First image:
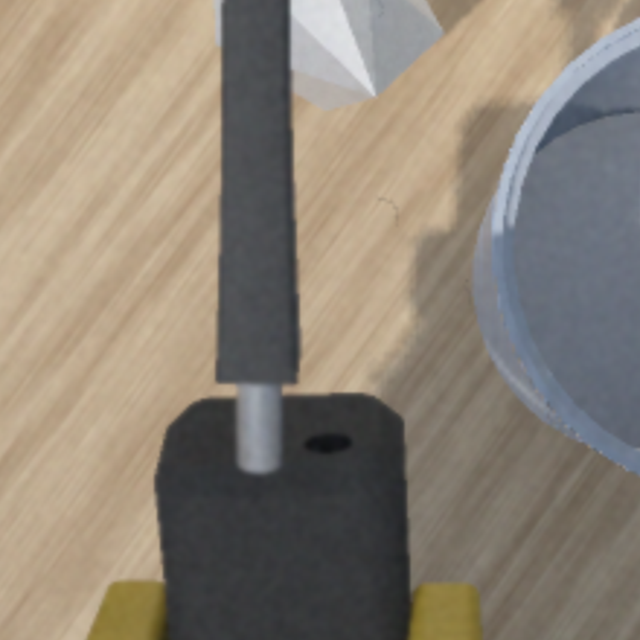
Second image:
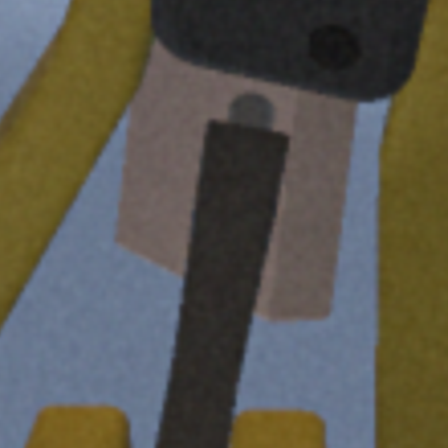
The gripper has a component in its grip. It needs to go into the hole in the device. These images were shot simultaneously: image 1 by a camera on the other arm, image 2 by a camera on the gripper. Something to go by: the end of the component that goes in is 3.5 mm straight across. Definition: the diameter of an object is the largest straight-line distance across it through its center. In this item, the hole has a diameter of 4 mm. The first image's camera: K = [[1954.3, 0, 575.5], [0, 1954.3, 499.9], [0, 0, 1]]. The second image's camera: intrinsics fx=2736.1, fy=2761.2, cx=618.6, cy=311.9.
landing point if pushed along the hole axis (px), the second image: [254, 103]
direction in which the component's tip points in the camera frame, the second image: [-0.01, -0.59, 0.81]
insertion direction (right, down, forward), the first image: [0.00, 0.90, 0.44]
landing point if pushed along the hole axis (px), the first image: [261, 477]
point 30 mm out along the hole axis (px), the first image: [307, 80]
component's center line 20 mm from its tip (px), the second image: [224, 264]

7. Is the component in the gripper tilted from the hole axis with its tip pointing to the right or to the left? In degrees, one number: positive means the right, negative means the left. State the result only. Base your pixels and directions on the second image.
-3

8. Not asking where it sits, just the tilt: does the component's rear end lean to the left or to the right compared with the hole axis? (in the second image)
right
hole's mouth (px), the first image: [328, 443]

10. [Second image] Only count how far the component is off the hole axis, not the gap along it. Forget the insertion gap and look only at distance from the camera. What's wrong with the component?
Too far from the camera.

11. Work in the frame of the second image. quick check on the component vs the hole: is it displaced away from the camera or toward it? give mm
away from the camera, 7 mm
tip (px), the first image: [260, 463]
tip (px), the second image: [252, 111]
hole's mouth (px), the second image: [334, 48]
